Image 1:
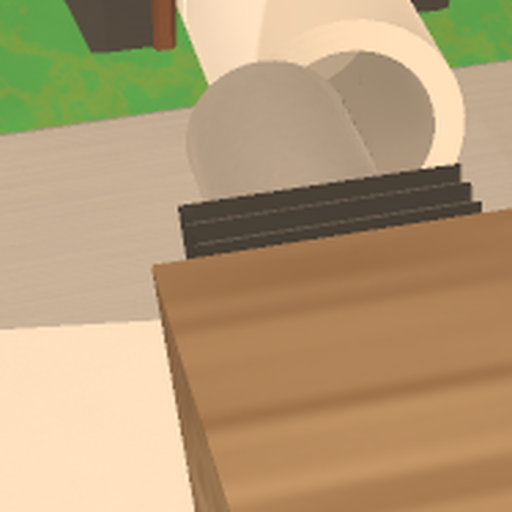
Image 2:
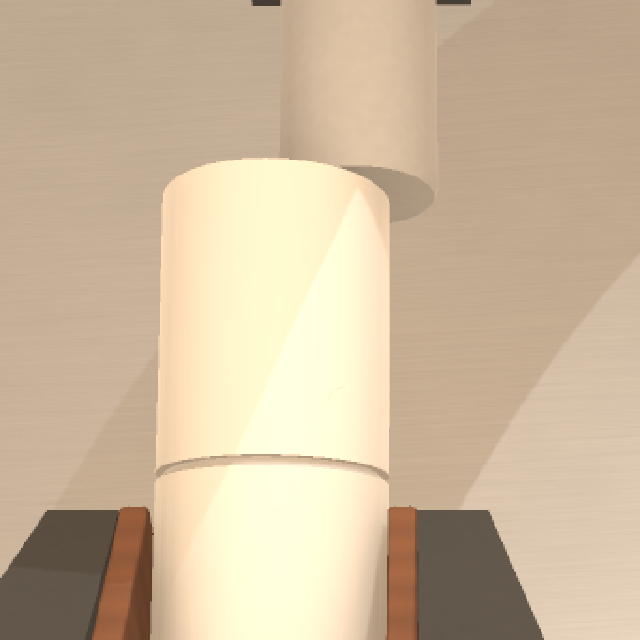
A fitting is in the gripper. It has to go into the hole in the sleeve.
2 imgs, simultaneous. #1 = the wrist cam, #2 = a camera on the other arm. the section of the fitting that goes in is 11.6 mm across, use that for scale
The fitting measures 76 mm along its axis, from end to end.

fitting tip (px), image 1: [268, 135]
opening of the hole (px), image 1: [352, 131]
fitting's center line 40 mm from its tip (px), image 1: [416, 480]
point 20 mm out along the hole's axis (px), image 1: [425, 279]
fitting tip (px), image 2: [358, 197]
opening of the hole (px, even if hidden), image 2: [277, 204]
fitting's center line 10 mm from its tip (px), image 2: [358, 69]
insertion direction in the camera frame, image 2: [0.00, 0.99, -0.15]
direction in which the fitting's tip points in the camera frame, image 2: [0.00, 0.99, -0.16]
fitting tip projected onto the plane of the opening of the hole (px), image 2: [358, 200]
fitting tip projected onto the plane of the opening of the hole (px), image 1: [267, 134]
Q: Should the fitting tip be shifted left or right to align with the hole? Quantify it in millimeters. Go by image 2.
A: left, 5.9 mm
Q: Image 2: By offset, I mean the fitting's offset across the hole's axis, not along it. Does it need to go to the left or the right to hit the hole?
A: left
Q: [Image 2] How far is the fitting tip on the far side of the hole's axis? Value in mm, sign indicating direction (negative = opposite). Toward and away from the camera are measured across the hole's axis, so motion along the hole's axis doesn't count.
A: -1.1
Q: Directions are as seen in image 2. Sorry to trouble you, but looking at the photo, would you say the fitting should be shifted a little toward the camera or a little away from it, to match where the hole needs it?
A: away
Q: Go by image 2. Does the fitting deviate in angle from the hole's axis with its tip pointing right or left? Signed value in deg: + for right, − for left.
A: 0
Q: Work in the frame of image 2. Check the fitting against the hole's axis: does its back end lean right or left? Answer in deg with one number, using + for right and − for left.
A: 0
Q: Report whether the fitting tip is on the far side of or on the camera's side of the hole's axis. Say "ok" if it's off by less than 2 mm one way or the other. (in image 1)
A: camera's side
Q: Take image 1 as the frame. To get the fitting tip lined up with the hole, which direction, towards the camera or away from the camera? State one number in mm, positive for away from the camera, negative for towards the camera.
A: 2.5
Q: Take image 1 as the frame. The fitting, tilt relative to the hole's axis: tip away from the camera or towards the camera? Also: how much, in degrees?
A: towards, 1°
